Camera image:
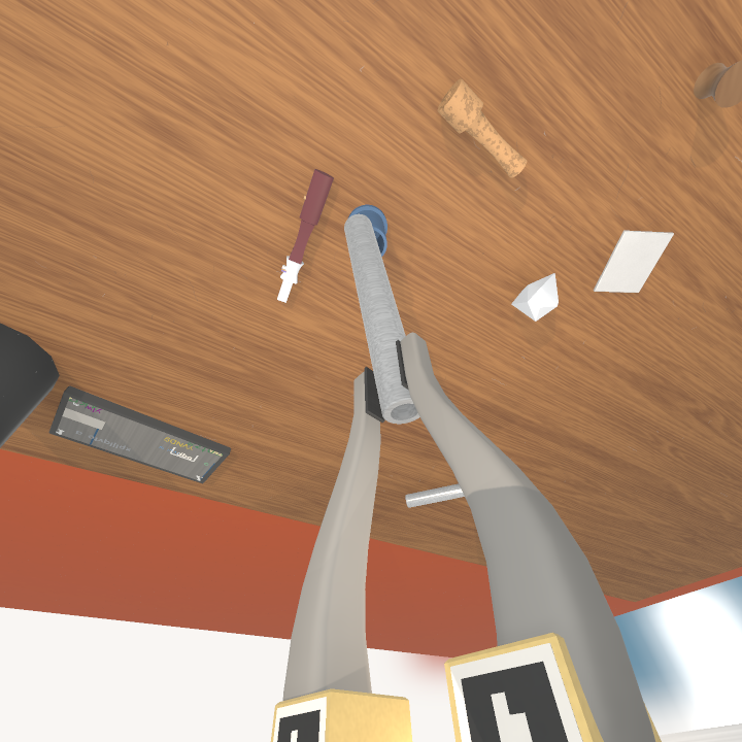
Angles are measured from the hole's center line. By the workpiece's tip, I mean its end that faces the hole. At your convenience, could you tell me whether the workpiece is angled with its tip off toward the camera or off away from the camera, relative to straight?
Toward

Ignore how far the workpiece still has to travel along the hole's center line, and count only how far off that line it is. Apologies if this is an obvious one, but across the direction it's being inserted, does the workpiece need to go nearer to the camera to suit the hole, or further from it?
further

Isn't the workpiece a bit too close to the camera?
Yes

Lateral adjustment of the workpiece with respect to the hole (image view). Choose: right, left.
Right

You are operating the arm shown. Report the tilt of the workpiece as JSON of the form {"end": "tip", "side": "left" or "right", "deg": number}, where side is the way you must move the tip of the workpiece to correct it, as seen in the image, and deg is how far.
{"end": "tip", "side": "right", "deg": 6}

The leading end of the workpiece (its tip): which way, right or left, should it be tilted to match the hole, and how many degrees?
Right, 6°

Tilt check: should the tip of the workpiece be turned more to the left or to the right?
right
